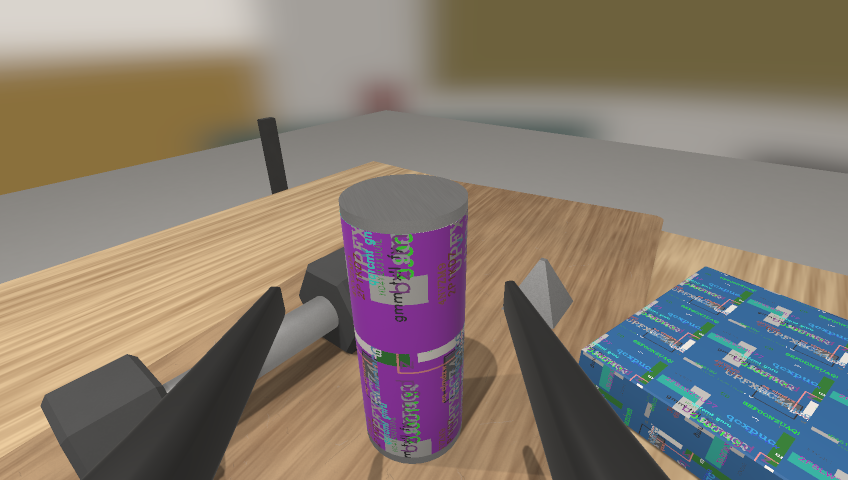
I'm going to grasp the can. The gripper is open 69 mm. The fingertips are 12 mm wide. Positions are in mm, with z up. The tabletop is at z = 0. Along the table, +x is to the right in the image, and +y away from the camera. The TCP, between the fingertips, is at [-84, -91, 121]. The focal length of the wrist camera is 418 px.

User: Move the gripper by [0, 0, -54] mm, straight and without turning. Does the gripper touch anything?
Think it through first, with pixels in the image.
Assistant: Path of the gripper's tip: [393, 296] to [401, 416]
Height above the table: 121 mm to 67 mm
Nothing is in the way.
Answer: No

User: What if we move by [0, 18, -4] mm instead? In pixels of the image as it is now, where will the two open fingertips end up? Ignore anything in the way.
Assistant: [300, 277] and [494, 272]

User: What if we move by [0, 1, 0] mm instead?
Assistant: [283, 298] and [503, 293]
